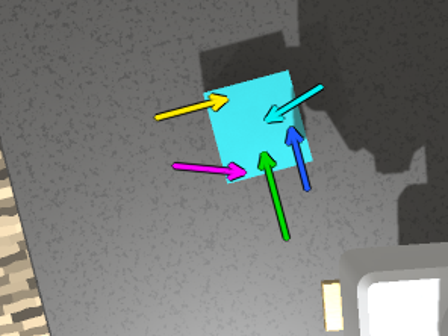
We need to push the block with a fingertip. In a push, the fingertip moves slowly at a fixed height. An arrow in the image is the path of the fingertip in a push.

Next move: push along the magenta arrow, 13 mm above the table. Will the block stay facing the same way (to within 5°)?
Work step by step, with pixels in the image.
The push goes from (174, 165) to (242, 172).
In the image, it goes mostly right.
The center of mass is at (256, 125).
The push's line passes below the center of mass.
Pushing right, below the center of mass, turns it counterclockwise.
Answer: No.
